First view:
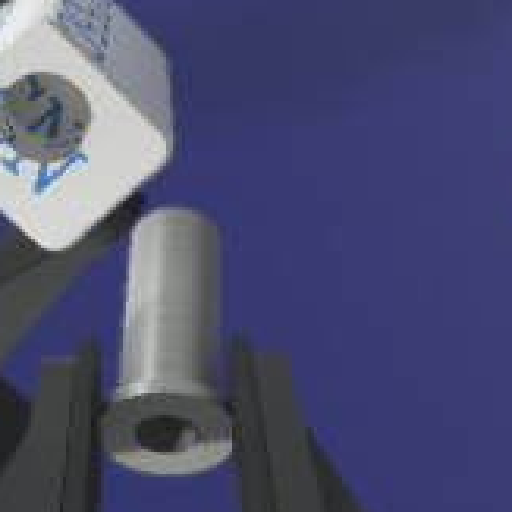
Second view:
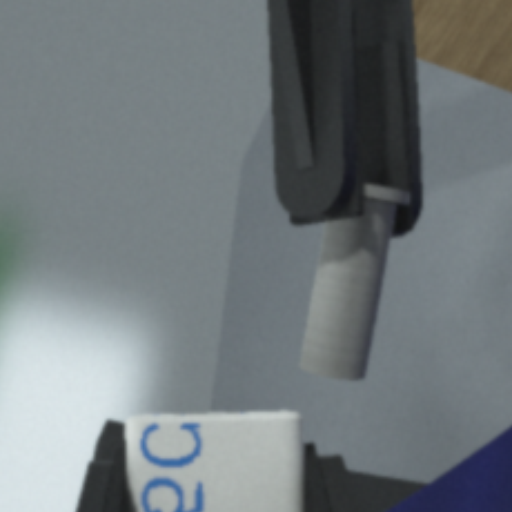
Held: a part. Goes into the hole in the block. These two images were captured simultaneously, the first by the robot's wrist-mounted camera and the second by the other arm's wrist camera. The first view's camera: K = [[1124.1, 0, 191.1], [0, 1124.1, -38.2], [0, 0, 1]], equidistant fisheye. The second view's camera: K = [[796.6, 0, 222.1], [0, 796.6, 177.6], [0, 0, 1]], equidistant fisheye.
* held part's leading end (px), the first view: (175, 240)
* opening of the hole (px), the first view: (44, 118)
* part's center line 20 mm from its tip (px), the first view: (170, 349)
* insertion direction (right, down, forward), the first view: [-0.04, -0.19, 0.98]
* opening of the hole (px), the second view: (200, 414)
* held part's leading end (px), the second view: (332, 371)
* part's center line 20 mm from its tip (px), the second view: (352, 261)
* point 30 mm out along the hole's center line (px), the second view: (196, 245)
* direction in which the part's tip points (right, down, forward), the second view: [-0.17, 0.99, -0.02]
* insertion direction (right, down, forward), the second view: [0.03, 0.96, -0.28]
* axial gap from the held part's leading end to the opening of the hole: 6.8 mm
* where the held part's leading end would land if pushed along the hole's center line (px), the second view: (333, 409)
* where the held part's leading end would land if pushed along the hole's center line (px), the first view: (174, 221)
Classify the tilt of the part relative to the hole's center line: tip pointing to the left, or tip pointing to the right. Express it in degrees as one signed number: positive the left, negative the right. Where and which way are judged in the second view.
+12
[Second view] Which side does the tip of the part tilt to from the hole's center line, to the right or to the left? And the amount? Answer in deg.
12° left
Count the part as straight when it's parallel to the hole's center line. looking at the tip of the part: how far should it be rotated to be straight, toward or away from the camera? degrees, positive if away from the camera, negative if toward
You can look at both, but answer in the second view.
-14°
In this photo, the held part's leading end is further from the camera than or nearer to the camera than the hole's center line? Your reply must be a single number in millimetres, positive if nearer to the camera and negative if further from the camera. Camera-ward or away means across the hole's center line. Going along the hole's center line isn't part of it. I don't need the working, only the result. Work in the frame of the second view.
-4.1
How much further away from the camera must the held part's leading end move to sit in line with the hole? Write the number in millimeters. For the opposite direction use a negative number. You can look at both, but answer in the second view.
-4.1
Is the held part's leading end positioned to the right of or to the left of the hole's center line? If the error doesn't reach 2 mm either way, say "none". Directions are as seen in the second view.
right
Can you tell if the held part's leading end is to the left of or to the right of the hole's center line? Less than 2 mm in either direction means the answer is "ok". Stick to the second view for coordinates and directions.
right
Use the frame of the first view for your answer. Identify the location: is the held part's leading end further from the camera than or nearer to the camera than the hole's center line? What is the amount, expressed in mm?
13.7 mm further
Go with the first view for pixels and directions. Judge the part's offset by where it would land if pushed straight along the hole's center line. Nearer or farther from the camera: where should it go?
nearer
